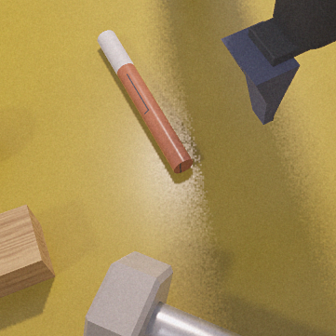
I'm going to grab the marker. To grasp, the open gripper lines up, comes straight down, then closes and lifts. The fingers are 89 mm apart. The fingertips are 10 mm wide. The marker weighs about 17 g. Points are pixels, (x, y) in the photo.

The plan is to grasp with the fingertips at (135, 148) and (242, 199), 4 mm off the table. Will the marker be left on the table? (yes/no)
yes
